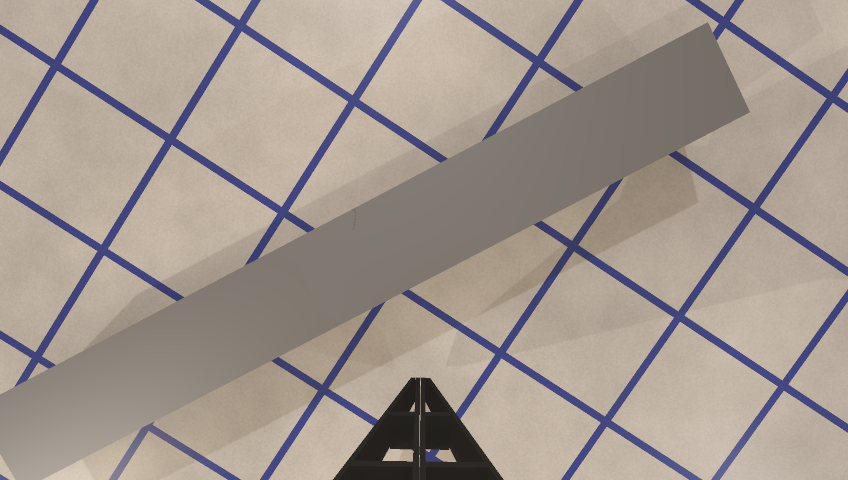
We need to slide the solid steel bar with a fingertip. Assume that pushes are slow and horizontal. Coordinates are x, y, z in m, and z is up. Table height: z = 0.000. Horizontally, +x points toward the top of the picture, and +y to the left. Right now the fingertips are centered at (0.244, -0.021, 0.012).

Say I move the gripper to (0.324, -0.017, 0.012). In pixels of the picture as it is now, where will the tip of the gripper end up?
(409, 162)

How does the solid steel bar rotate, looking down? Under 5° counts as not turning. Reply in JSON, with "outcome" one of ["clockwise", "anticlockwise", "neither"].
{"outcome": "anticlockwise"}
